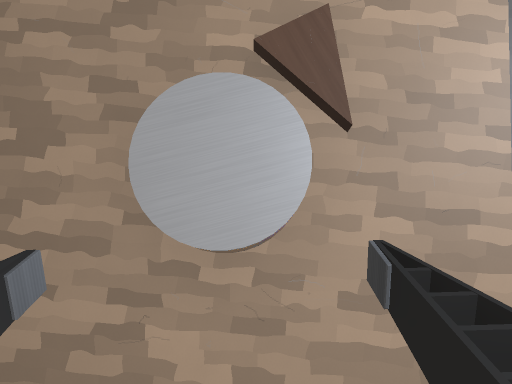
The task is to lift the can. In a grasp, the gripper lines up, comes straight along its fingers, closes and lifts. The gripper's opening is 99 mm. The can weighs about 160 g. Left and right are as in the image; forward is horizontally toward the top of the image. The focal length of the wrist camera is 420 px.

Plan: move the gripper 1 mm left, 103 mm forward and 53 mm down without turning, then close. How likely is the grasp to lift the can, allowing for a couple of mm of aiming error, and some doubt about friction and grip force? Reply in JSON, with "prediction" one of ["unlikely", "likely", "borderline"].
{"prediction": "unlikely"}
